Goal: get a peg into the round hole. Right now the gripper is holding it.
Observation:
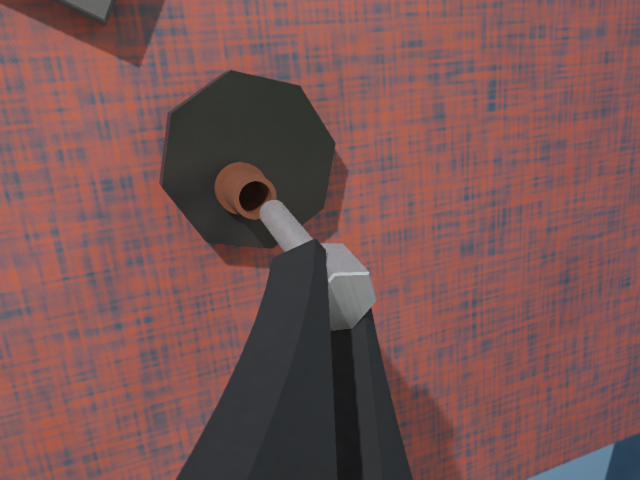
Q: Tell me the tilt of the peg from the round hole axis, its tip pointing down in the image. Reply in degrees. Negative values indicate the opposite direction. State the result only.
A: -14
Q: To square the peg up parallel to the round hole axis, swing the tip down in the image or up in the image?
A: down
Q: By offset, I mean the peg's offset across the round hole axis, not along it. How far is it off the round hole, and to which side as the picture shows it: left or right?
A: 4.9 mm to the right
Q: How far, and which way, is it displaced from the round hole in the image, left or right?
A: 4.9 mm right
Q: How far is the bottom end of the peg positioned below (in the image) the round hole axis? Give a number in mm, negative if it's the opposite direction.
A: 4.7
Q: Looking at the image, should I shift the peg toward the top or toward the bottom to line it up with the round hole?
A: Shift it toward the top of the image.
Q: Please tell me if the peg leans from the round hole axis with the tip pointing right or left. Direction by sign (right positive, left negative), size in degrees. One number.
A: -3
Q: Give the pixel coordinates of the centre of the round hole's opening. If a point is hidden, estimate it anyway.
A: [255, 197]
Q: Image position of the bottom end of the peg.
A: [272, 212]
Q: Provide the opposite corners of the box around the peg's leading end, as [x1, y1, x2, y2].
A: [259, 199, 284, 224]
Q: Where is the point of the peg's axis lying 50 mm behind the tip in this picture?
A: [342, 300]
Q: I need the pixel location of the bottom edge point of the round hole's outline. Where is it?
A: [256, 214]
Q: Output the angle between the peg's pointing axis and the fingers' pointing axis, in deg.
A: 27 degrees
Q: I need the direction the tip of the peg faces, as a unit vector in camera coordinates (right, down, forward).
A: [-0.41, -0.47, 0.79]
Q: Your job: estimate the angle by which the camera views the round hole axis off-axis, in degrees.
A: 18 degrees
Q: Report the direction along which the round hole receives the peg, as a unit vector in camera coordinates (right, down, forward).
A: [-0.36, -0.24, 0.90]
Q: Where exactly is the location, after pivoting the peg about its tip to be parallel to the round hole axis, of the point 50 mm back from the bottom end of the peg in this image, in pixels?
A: [333, 253]
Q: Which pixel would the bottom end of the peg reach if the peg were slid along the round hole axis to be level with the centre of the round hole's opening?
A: [271, 211]
